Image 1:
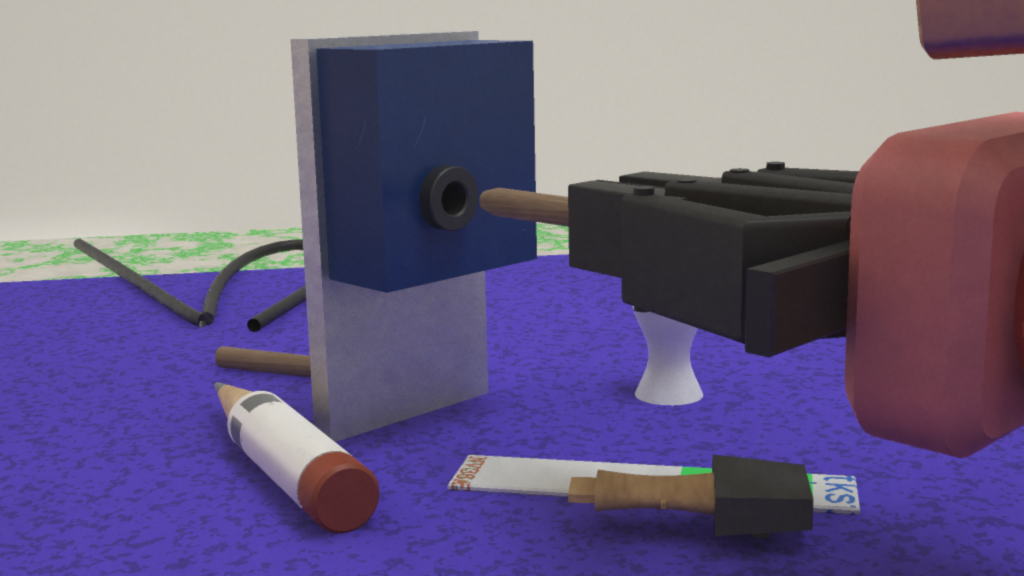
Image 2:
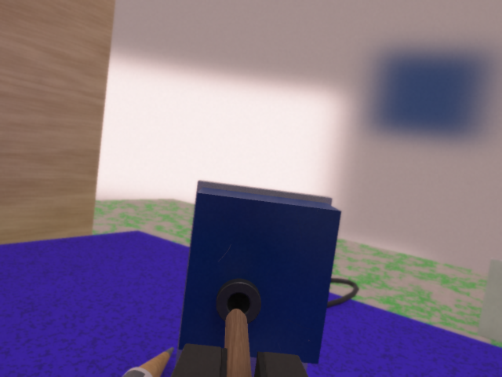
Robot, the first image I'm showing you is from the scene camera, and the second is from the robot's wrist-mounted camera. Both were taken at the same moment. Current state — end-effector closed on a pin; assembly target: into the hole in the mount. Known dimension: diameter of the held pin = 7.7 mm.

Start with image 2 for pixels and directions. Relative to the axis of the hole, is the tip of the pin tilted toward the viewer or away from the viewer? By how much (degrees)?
0.0°

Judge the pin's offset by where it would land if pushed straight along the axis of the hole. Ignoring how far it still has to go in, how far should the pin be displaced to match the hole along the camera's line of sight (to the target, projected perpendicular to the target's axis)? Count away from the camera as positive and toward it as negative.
+1.4 mm

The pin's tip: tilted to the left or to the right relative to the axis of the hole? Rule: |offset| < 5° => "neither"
neither
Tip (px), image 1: (486, 200)
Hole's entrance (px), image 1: (455, 198)
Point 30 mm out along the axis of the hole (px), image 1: (530, 209)
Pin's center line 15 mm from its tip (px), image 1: (524, 205)
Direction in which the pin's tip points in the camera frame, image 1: [-0.70, -0.15, 0.70]
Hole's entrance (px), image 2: (238, 304)
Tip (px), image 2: (236, 315)
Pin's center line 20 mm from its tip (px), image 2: (236, 341)
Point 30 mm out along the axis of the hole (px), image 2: (239, 338)
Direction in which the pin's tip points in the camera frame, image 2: [-0.05, -0.09, 1.00]
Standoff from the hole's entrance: 14.3 mm
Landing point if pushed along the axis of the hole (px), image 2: (235, 301)
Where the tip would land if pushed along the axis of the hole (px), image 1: (451, 195)
